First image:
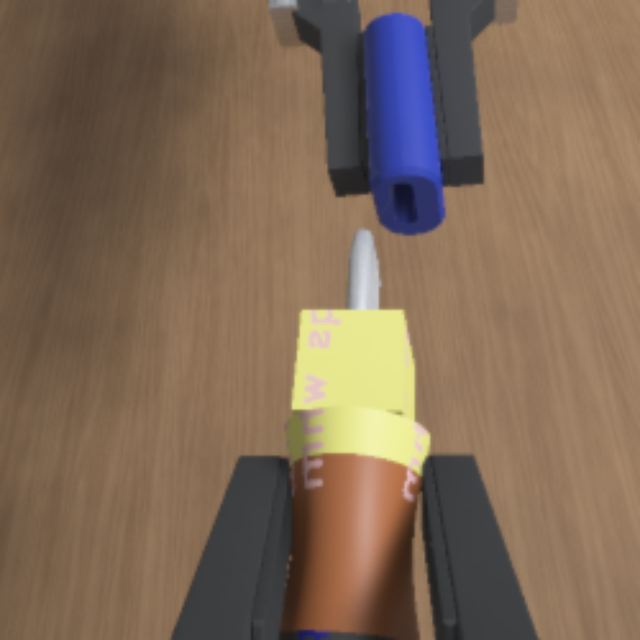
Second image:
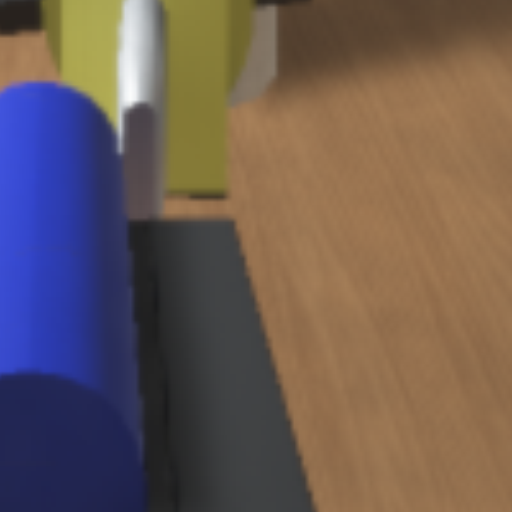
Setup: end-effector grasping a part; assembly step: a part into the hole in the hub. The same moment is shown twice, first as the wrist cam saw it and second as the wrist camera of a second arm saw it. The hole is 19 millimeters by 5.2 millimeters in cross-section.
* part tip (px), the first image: (365, 244)
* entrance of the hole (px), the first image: (404, 204)
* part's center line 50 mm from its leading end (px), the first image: (354, 506)
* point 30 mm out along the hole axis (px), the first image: (414, 338)
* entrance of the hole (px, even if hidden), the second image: (50, 218)
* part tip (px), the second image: (139, 165)
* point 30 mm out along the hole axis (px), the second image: (53, 80)
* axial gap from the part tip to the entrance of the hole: 9 mm
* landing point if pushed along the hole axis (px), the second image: (143, 212)
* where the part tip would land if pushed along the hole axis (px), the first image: (364, 206)
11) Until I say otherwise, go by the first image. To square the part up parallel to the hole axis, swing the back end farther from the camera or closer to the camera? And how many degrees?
farther, 1 degree
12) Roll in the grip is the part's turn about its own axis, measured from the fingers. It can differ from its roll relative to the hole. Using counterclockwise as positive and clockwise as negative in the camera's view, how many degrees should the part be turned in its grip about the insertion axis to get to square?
-6°
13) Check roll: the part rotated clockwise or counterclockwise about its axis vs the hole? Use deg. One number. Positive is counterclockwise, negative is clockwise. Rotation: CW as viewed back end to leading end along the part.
-1
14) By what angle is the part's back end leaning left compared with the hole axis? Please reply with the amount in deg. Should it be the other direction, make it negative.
+4
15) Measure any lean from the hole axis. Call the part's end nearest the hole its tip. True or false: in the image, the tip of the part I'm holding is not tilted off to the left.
True
